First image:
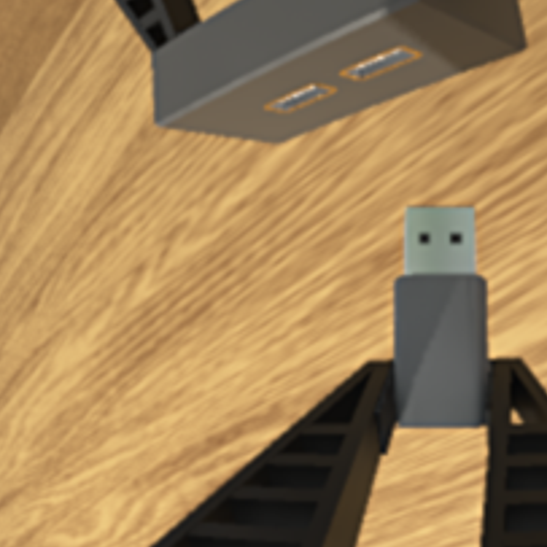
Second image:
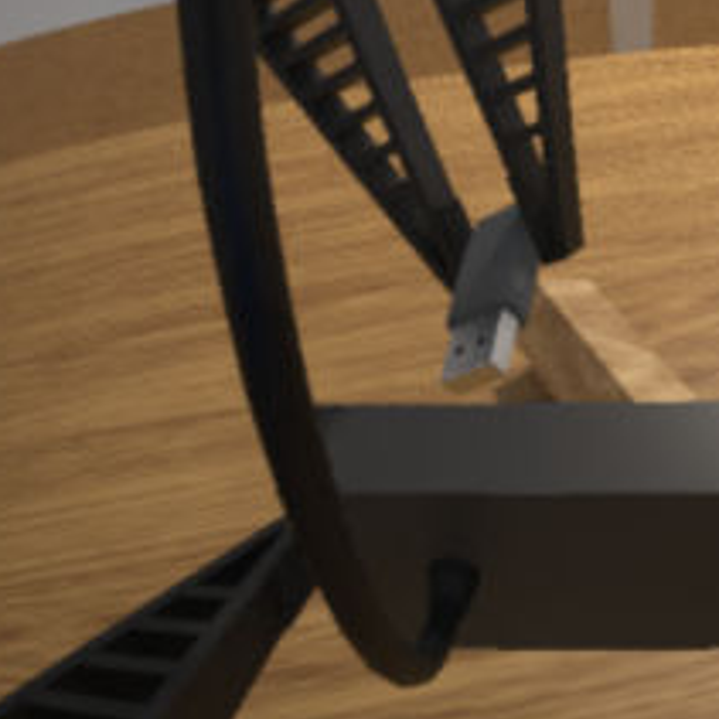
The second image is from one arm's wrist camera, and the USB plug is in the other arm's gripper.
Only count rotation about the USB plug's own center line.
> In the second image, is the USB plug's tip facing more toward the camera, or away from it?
Toward
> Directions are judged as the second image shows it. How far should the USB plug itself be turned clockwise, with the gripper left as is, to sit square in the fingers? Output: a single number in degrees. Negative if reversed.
5
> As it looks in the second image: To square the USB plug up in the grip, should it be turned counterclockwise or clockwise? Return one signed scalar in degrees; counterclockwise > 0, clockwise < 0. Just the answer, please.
-5
